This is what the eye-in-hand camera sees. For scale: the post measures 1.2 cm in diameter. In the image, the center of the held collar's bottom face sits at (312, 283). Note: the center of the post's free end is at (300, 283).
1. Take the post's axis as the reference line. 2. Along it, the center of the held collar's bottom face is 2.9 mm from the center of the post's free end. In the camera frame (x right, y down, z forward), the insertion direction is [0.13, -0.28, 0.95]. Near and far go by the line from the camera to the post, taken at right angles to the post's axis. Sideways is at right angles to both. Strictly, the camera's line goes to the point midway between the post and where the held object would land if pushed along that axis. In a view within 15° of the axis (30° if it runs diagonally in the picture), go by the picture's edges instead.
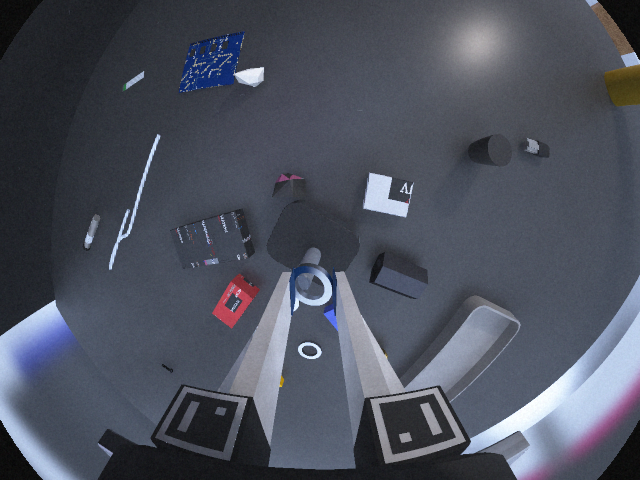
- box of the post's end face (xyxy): [292, 275, 308, 290]
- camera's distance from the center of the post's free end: 13.7 cm
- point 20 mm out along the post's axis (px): (292, 300)
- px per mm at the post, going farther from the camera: 1.4
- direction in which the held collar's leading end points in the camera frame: [0.32, -0.36, 0.88]
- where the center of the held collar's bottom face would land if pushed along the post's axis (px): (312, 280)
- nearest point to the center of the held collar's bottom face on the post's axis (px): (299, 285)
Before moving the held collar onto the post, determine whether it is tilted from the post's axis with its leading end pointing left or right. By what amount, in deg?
right, 8.4°
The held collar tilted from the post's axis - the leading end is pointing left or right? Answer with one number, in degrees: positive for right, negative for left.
8.4
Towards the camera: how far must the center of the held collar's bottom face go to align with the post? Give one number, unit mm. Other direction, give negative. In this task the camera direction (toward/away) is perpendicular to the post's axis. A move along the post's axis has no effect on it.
-5
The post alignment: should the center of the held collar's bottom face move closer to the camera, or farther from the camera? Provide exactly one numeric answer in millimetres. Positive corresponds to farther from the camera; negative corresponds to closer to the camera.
5
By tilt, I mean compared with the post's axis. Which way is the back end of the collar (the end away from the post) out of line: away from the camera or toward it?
Away from the camera
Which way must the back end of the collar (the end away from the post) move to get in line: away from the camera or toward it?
Toward it
